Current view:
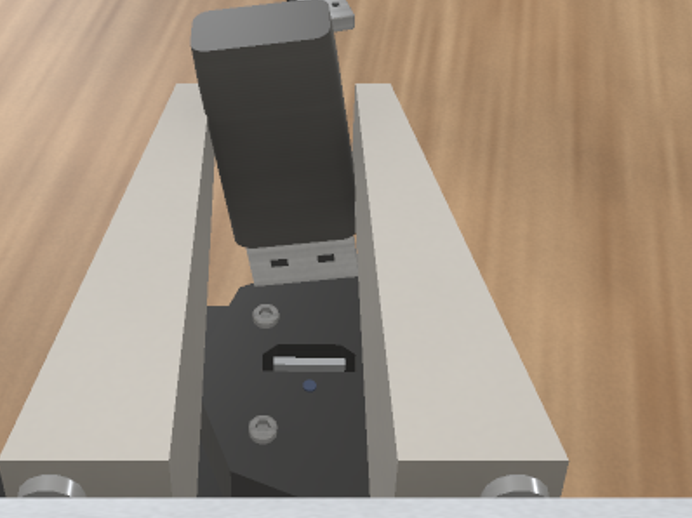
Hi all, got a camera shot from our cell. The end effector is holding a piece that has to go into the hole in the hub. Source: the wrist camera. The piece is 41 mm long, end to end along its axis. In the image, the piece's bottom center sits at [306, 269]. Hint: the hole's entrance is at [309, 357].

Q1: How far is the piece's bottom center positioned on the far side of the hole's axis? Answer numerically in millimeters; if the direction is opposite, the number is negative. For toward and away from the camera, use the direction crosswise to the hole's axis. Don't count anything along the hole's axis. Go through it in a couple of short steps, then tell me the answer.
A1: Bottom at [306, 269], hole at [309, 357]
Gap along the axis ≈ 31.1 mm
Pushed straight in, it lands at [304, 414]
Its miss has a component of 56.6 px to the near side
Scale that way ≈ 5.44 px/mm
Offset = 56.6 / 5.44 = 10.4 mm
Final answer: -10.4
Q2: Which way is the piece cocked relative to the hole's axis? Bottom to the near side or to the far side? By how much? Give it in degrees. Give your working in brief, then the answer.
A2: If it were straight, the piece would be seen about 43° from end-on
It's seen about 43° from end-on
Its top leans 43 - 43 = 0°
Final answer: 0°
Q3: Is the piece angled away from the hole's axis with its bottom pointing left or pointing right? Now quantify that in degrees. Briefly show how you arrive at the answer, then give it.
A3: Bottom at [306, 269]
30 mm back along its center line: [274, 99]
If it were straight, that would be at [309, 96]
The difference has a component of 35.1 px left
At about 8.31 px/mm, that's 35.1 / 8.31 = 4.2 mm
Its top leans asin(4.2 / 30) = 8° that way, so its bottom points right
Final answer: right, 8°
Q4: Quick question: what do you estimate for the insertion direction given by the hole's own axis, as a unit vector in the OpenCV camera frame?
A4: [0.00, 0.83, 0.56]
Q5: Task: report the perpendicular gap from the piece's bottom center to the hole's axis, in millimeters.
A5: 10.4 mm
